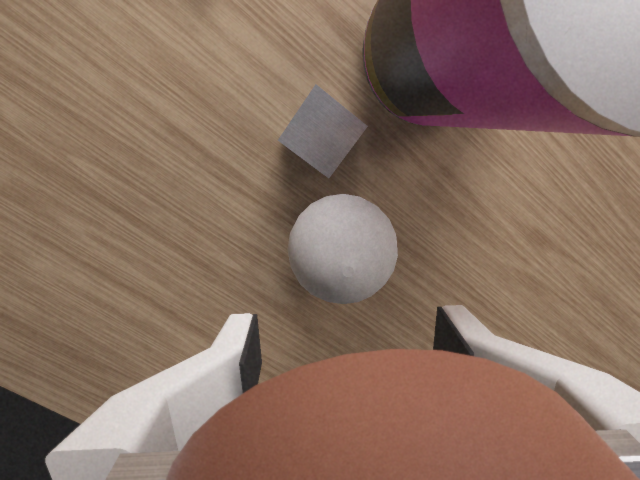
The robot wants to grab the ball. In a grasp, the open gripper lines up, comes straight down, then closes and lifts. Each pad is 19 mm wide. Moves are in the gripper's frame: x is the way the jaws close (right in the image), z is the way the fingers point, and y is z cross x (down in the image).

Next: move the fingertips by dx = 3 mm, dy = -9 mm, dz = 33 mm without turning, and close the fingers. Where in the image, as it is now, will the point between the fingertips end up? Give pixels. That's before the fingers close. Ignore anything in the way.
(346, 267)

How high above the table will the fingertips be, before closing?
49 mm

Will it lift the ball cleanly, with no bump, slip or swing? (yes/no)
no

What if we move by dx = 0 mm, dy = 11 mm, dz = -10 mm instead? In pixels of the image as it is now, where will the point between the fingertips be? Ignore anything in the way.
(351, 383)
